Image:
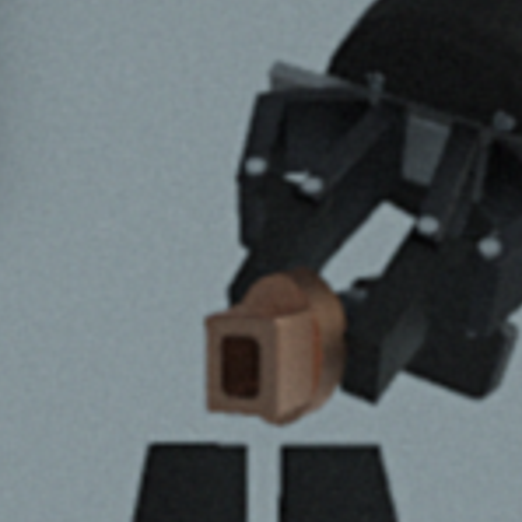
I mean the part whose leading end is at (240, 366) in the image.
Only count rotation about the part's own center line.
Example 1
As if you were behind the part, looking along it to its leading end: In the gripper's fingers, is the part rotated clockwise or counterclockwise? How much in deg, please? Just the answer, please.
Clockwise, 17 degrees

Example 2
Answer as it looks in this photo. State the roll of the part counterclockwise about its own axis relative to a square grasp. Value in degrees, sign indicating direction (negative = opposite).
17

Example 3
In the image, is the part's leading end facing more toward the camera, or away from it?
Toward
